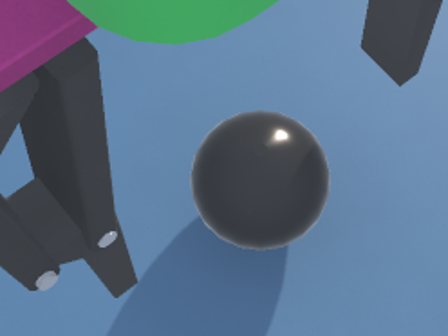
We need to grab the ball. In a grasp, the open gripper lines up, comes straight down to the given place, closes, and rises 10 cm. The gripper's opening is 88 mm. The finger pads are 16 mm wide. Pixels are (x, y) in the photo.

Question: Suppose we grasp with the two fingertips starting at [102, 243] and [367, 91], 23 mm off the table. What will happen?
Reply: It's held firmly, and lifts cleanly.
